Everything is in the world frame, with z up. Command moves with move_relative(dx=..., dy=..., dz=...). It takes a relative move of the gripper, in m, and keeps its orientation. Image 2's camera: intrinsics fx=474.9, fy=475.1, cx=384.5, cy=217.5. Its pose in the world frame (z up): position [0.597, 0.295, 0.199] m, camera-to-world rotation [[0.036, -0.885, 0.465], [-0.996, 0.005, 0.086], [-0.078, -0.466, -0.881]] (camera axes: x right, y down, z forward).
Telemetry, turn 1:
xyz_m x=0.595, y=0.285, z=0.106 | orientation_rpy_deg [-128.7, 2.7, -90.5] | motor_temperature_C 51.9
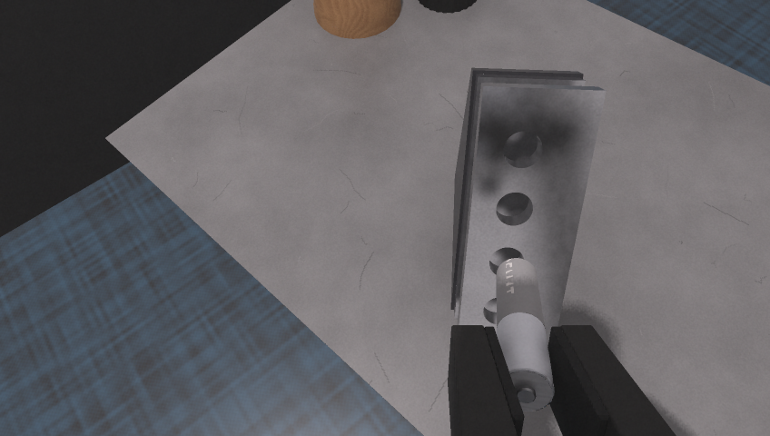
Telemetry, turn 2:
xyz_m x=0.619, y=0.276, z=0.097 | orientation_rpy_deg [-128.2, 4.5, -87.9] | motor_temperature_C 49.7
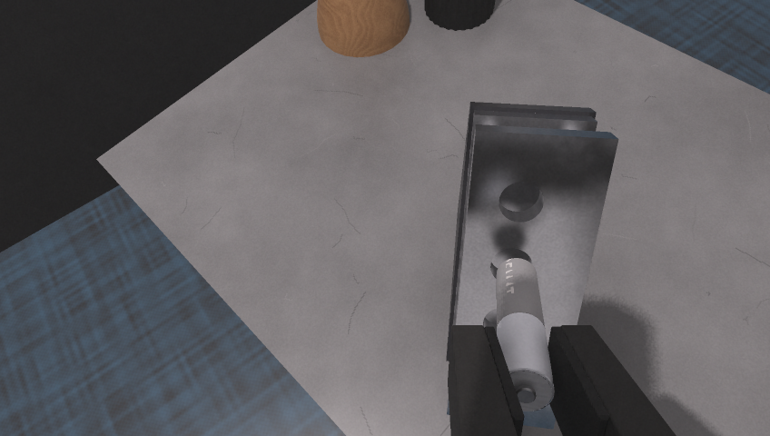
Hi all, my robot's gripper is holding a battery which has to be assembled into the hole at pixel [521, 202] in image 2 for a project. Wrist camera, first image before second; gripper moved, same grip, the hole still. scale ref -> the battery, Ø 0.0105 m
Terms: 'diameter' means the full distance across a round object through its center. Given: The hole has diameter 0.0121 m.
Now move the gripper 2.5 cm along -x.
move_relative(dx=-0.025, dy=0.000, dz=0.000)
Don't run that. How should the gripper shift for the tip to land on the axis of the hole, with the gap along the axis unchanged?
move_relative(dx=0.010, dy=-0.001, dz=0.013)
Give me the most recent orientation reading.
[-128.2, 4.5, -87.9]
